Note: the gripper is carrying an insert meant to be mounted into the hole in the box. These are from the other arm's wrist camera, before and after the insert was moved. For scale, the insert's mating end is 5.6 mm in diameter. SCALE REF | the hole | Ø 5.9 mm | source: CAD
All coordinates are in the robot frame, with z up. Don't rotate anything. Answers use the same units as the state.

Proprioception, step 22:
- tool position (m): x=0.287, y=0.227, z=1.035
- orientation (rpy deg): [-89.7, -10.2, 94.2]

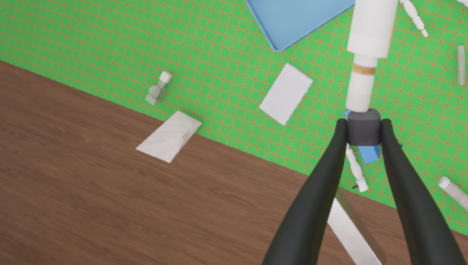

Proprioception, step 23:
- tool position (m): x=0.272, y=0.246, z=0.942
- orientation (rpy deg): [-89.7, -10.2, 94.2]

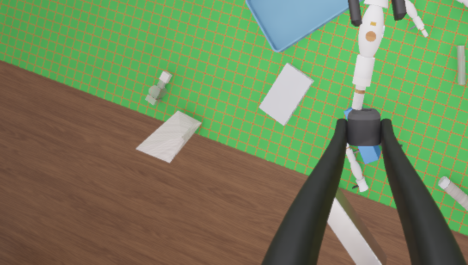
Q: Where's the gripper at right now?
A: x=0.272, y=0.246, z=0.942
